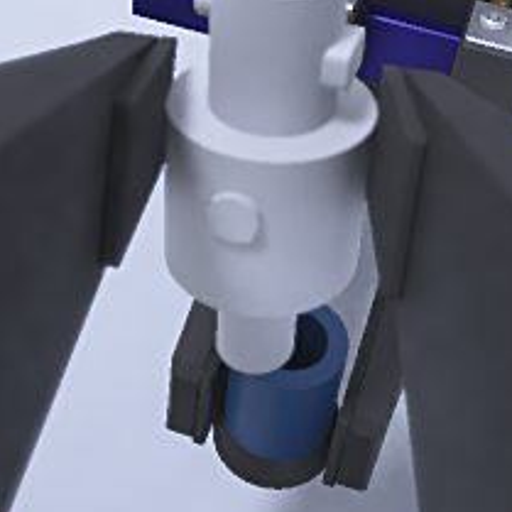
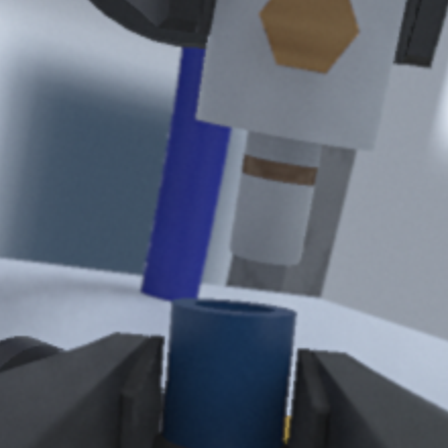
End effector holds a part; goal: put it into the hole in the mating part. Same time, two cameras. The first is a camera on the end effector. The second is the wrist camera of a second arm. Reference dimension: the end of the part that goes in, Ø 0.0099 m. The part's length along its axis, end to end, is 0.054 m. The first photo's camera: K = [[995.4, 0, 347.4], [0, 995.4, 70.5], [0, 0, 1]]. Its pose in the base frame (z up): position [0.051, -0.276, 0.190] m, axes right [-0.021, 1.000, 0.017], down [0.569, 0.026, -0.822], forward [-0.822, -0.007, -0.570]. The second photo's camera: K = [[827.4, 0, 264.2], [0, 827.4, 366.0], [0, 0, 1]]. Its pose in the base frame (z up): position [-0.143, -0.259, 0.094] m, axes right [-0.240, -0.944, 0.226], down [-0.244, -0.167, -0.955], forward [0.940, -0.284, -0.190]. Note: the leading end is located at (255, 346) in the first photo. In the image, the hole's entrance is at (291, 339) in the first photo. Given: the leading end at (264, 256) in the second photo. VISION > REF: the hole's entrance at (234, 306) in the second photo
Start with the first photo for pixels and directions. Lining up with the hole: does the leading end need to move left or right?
Right
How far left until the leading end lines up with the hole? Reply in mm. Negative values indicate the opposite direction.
-4.7
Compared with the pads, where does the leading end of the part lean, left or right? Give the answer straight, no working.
Right
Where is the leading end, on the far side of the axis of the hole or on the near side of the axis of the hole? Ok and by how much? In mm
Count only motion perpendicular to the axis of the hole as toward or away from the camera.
6.8 mm to the near side
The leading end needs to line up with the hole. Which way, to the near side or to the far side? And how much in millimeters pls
6.8 mm to the far side
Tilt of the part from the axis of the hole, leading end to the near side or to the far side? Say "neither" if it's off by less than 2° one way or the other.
Near side
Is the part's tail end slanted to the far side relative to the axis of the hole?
Yes
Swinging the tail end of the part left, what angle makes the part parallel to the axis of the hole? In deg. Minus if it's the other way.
-3
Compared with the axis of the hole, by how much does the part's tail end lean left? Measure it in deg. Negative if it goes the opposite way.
3
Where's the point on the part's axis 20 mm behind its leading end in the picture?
(263, 224)
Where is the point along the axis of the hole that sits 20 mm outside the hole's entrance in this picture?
(308, 241)
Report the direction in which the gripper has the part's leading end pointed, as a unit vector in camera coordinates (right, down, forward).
[-0.10, 0.87, 0.49]
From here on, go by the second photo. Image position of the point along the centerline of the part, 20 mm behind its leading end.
(291, 104)
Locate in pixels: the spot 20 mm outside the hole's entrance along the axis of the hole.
(248, 145)
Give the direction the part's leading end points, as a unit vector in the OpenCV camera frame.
[-0.17, 0.94, 0.30]
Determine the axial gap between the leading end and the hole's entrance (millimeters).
6.3
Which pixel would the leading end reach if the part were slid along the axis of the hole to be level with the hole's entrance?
(259, 302)
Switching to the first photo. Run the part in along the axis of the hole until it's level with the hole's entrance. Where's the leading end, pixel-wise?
(251, 375)
